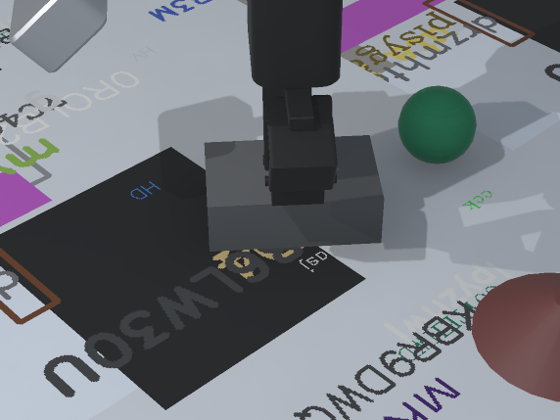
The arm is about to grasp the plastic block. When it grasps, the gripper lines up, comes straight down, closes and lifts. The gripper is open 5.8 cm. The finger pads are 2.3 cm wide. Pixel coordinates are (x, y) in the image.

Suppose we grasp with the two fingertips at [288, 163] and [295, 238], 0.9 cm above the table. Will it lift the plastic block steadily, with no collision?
Yes
